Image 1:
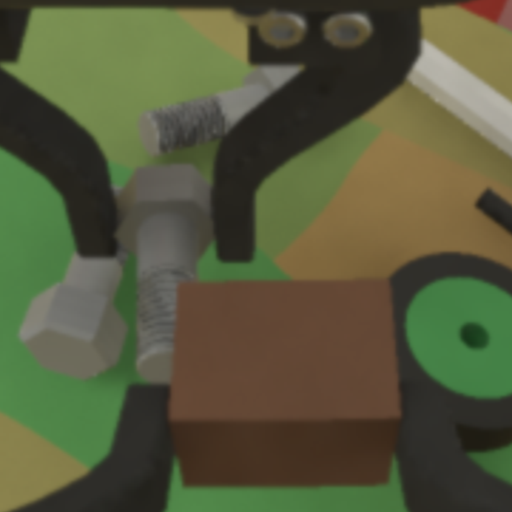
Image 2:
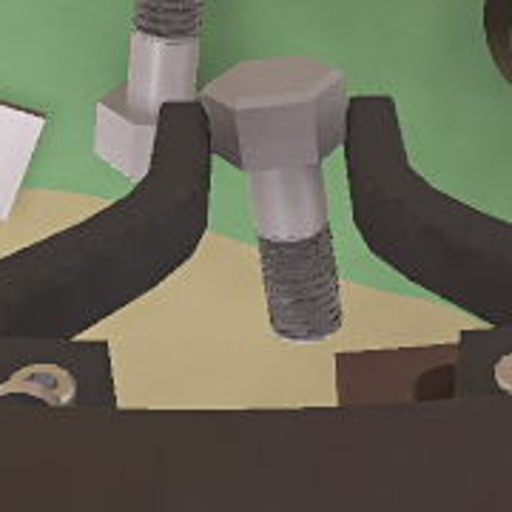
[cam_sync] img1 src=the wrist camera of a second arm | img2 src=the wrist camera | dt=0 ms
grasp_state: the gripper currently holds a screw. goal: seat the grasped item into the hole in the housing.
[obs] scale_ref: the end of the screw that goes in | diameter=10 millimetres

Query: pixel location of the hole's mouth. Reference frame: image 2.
[453, 389]

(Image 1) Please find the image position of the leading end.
[169, 369]

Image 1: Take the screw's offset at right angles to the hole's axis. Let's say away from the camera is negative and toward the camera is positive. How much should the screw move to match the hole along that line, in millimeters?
+16.2 mm

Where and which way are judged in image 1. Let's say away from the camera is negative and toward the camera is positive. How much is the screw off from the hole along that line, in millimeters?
-16.2 mm

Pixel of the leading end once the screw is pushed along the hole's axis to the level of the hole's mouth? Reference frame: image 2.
[307, 328]

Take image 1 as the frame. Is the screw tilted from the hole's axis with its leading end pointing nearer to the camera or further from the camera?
nearer

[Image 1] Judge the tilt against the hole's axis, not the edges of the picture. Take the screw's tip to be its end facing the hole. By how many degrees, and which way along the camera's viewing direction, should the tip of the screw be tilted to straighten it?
5° away from the camera

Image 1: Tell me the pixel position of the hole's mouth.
[287, 318]

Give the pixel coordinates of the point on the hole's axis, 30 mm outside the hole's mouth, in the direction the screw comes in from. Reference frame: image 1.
[285, 154]

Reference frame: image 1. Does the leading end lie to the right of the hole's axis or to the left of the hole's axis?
left

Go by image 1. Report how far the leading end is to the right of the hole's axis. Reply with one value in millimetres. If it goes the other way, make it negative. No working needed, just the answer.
-16.6

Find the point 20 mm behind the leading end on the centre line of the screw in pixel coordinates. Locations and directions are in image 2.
[288, 197]

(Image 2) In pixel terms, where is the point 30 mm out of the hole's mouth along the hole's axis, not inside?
[458, 190]

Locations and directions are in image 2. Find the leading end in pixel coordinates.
[307, 325]

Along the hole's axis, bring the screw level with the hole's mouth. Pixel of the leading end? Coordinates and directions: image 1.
[168, 372]

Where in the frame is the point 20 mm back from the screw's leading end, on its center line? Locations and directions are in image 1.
[167, 268]
